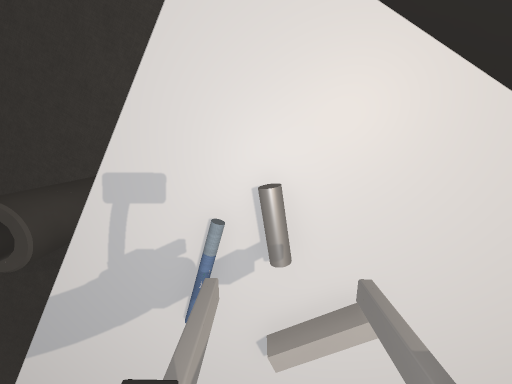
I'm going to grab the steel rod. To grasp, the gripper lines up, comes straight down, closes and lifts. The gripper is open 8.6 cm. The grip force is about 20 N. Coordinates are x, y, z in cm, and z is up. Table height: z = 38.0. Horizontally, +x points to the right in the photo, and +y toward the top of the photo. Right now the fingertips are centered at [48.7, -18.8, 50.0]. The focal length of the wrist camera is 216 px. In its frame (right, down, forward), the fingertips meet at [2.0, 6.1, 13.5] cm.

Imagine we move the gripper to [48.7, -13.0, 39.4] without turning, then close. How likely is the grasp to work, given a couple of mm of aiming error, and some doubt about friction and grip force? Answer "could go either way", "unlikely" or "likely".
unlikely

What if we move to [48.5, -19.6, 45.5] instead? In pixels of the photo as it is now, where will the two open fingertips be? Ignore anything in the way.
[227, 261] and [329, 262]

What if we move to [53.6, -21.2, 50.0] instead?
[295, 322] and [430, 324]
